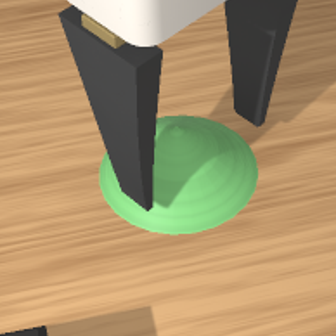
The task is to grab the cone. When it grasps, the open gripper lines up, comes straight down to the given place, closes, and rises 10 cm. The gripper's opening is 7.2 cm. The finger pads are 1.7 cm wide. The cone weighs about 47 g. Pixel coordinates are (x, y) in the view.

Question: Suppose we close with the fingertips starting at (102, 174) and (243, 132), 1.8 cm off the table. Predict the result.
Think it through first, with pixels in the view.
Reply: Way in: clear.
The fingers overlap it by 1.3 cm from their tips.
They meet a corner or a slope.
That's too steep for friction to hold.
Answer: It slips out of the fingers as they lift.
